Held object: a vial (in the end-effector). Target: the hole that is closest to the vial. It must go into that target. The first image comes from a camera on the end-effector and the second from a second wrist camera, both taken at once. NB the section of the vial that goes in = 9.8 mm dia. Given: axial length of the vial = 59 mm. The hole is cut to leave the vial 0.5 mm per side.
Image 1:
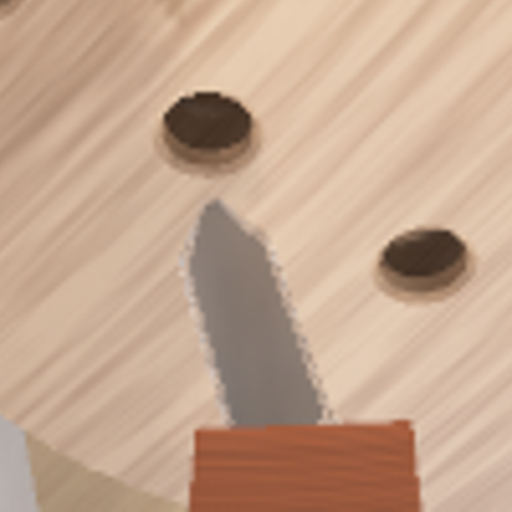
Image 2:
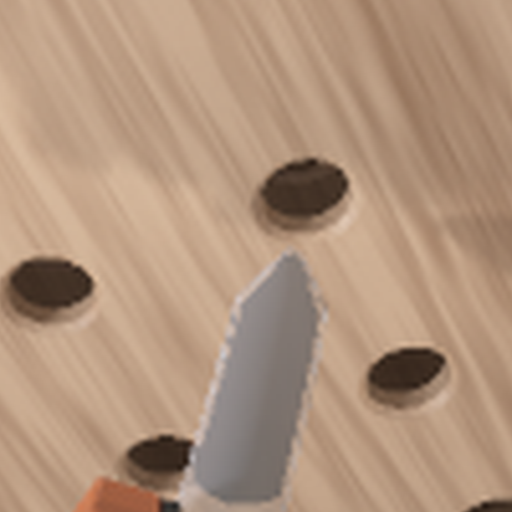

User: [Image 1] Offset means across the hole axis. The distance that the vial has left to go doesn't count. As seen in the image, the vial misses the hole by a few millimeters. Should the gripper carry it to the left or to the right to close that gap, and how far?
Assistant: To the left, 1.0 mm
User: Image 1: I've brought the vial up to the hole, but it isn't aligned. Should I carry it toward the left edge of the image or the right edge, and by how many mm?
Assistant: The left edge, 1.0 mm
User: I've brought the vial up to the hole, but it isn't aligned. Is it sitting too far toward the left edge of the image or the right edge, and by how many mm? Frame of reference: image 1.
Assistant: The right edge, 1.0 mm
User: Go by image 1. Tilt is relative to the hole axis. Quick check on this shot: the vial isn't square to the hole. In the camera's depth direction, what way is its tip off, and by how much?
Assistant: Toward the camera, 6.1°
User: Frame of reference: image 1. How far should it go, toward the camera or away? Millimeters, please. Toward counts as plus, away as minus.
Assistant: +2.2 mm
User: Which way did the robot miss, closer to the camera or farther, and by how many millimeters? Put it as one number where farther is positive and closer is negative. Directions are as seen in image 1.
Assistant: +2.2 mm
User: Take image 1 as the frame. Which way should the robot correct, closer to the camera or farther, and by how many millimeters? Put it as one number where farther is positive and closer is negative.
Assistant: -2.2 mm
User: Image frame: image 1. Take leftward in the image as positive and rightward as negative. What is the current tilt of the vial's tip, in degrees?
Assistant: 13.8°
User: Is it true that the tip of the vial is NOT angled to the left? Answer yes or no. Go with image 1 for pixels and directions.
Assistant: no
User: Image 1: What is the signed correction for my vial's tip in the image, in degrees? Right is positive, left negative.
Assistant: 13.8°
